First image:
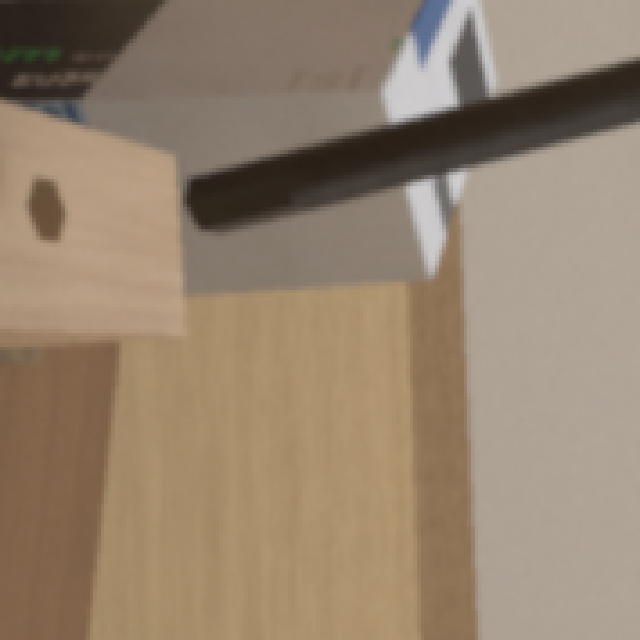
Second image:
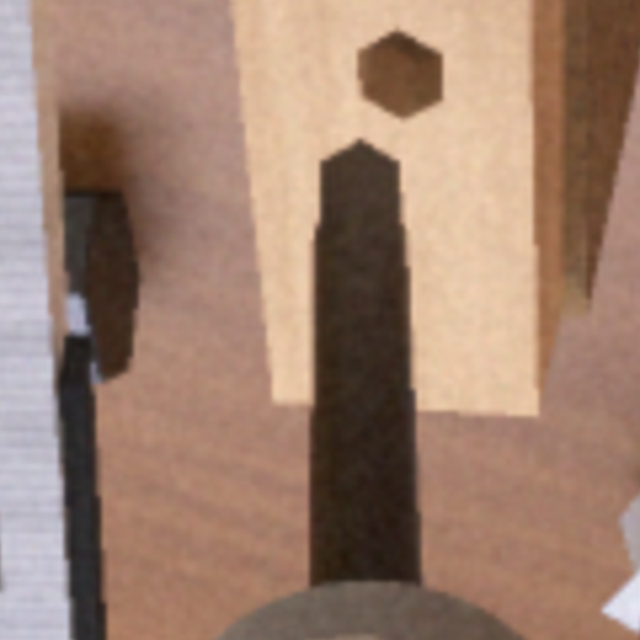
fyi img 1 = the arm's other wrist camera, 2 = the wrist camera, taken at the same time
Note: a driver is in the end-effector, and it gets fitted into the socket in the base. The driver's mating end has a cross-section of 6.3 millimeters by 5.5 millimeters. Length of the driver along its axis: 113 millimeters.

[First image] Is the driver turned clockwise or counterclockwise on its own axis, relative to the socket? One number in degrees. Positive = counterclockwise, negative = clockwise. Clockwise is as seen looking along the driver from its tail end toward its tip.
-4
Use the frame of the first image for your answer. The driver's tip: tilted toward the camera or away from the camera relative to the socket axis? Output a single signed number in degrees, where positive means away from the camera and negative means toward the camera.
9
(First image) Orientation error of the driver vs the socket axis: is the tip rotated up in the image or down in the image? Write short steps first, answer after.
Tip at [200, 207]
30 mm back along its center line: [496, 128]
If it were straight, that would be at [523, 190]
The difference has a component of 62.6 px up in the image
At about 9.86 px/mm, that's 62.6 / 9.86 = 6.3 mm
Its tail end leans asin(6.3 / 30) = 12° that way, so its tip points down in the image
Final answer: down
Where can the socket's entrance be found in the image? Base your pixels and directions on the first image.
[46, 209]
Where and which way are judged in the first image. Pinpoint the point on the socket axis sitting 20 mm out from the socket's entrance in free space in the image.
[275, 197]
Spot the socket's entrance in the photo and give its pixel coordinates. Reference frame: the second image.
[400, 75]
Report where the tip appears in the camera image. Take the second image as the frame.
[359, 182]
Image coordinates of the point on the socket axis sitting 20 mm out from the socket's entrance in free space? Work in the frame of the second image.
[351, 240]
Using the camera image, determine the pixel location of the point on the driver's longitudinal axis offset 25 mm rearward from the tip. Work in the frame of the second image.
[362, 342]
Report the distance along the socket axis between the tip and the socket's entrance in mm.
13.3 mm
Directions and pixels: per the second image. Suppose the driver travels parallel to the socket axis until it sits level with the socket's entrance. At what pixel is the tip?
[392, 74]
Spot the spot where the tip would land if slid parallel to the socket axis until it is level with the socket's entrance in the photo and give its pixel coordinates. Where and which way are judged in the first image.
[46, 215]
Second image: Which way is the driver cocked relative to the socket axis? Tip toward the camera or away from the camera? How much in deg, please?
14° away
